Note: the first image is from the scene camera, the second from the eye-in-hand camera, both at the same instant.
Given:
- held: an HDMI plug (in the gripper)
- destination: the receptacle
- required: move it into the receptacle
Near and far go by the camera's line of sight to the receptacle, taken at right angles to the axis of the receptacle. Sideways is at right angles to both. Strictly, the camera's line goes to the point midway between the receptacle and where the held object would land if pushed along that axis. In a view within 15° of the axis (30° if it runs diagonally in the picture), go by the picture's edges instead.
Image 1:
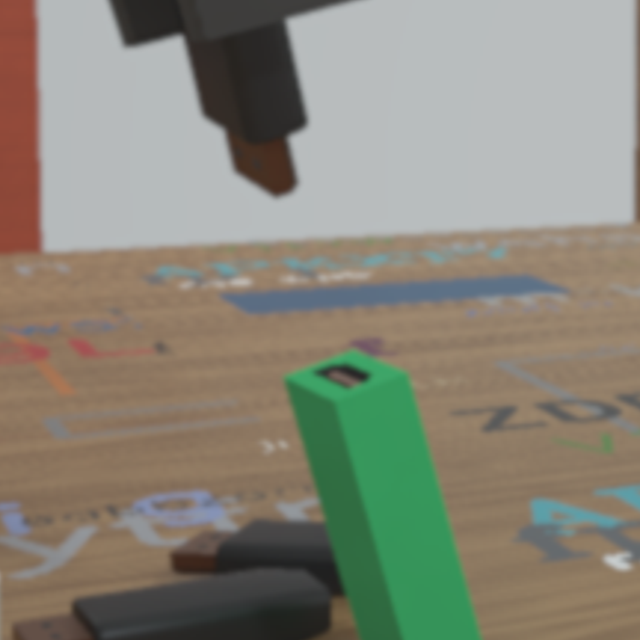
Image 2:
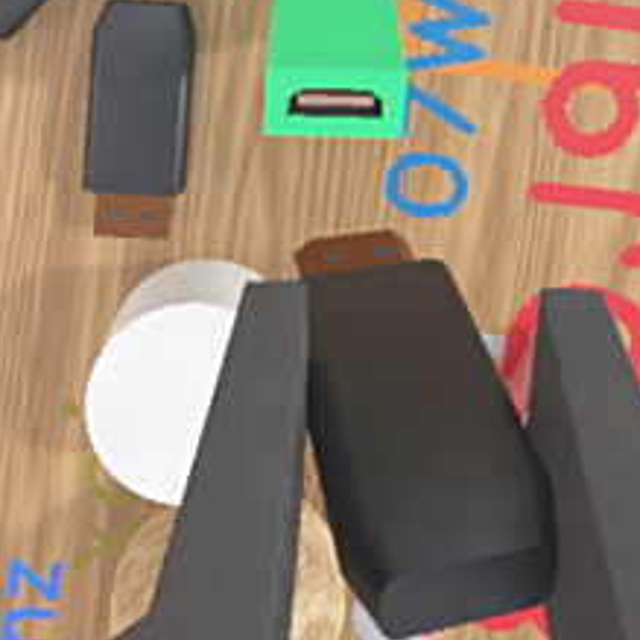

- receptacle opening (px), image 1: [344, 374]
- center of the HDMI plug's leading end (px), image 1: [269, 181]
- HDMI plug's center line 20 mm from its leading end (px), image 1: [238, 47]
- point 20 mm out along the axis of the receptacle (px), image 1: [307, 245]
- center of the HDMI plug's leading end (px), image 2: [350, 248]
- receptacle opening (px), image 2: [335, 103]
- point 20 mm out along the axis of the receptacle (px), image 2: [337, 176]
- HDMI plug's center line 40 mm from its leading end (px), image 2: [451, 538]
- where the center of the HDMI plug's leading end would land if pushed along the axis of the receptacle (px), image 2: [344, 122]
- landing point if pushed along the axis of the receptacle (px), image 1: [327, 384]
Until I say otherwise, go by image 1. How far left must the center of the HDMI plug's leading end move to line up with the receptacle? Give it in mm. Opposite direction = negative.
-2.6
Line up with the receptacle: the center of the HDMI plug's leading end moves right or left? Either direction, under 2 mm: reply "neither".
right
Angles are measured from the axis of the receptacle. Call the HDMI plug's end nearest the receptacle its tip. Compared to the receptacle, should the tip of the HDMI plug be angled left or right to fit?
Right.
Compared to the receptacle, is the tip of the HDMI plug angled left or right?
Left.
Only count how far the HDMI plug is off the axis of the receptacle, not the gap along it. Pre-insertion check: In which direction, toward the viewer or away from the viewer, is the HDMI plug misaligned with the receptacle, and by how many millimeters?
Toward the viewer, 2.4 mm
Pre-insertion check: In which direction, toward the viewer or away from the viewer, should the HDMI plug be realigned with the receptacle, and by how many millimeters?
Away from the viewer, 2.4 mm
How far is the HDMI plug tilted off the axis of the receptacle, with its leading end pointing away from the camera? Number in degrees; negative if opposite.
11
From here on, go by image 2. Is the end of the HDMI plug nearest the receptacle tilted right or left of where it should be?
left
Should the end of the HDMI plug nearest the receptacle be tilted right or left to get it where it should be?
right
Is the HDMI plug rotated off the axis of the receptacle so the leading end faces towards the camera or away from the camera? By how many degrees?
towards, 2°
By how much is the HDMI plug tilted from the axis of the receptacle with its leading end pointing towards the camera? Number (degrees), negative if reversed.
2
